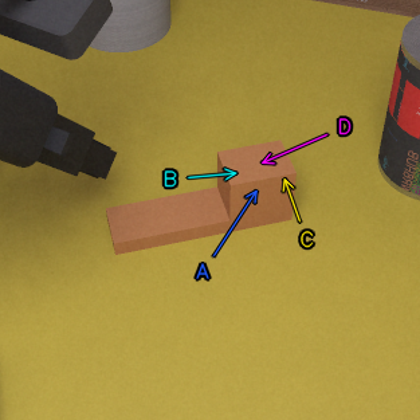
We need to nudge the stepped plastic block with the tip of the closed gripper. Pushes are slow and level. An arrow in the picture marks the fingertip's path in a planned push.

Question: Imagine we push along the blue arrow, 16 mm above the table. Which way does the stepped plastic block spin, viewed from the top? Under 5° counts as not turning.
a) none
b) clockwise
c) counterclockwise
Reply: c
